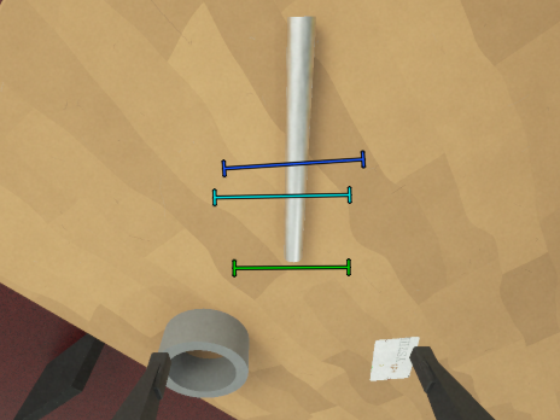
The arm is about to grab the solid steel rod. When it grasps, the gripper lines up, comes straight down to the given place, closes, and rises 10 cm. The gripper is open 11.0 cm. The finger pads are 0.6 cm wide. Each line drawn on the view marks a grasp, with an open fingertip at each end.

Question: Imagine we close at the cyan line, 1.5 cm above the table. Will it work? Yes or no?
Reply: No
